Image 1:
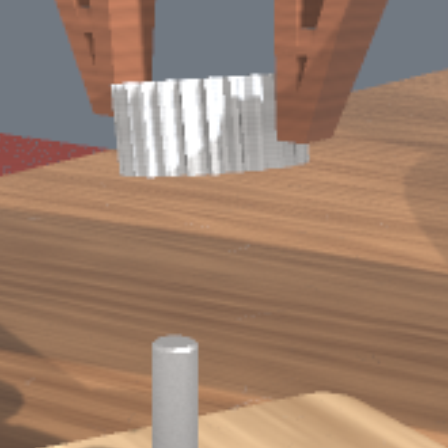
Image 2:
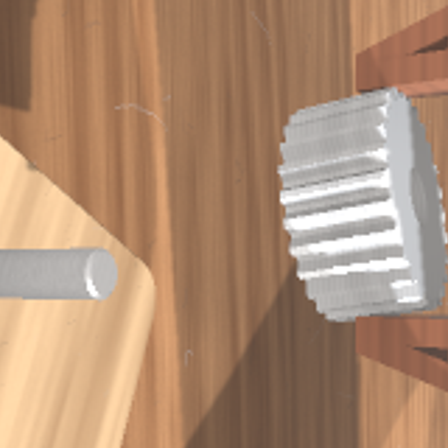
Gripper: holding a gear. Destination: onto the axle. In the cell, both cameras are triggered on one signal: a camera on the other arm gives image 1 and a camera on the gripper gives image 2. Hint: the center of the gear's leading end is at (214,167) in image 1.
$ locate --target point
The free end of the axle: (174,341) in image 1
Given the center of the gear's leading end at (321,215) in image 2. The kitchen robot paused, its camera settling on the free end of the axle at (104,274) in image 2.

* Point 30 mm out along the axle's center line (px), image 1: (174,104)
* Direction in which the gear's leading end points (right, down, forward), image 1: [0.06, 0.95, 0.30]
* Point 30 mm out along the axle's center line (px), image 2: (352,274)
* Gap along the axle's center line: 18.7 mm
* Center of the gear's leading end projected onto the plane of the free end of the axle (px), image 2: (190,220)
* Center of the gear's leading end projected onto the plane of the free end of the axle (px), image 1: (213,297)

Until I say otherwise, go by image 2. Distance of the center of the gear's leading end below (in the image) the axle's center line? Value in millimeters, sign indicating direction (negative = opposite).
-6.4

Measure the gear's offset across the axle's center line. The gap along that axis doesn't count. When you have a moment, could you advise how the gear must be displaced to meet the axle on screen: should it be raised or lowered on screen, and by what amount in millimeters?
Lowered, 6.4 mm

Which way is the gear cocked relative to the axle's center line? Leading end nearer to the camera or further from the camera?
Nearer

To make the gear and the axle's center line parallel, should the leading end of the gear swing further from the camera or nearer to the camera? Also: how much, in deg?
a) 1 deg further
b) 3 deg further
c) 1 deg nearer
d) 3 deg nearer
b

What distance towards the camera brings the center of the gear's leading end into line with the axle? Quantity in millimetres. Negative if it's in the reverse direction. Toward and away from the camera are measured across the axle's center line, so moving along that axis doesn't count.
+19.6

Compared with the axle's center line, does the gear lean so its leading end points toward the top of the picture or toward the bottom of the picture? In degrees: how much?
8 deg down
